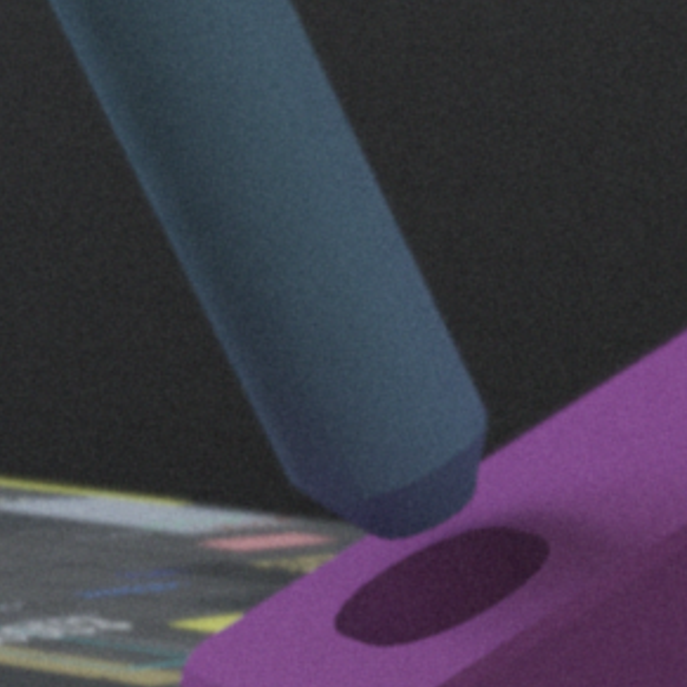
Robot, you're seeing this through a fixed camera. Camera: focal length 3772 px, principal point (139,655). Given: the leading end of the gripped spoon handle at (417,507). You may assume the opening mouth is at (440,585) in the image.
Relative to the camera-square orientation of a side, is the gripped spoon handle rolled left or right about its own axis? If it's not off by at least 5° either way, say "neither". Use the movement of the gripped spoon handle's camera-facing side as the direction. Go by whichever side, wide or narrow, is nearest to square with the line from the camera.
Right
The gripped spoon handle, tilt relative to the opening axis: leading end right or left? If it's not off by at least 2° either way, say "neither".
neither
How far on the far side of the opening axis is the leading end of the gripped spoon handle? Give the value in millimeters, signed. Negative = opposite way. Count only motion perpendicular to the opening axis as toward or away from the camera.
7
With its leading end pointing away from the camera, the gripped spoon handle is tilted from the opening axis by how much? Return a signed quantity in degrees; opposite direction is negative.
3
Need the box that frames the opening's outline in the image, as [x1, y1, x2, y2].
[333, 526, 549, 646]
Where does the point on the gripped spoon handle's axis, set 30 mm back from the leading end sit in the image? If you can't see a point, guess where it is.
(186,36)
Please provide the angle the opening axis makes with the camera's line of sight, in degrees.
72°
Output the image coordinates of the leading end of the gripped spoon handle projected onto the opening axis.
(420,547)
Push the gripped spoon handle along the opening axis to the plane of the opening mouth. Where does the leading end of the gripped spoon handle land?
(436,544)
